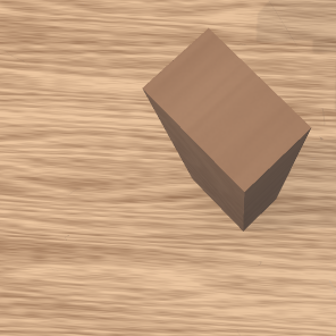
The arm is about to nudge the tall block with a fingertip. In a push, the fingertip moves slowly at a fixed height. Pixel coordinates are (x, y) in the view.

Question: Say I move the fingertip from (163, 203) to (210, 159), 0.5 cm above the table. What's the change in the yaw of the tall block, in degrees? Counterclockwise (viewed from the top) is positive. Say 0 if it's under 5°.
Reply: -30
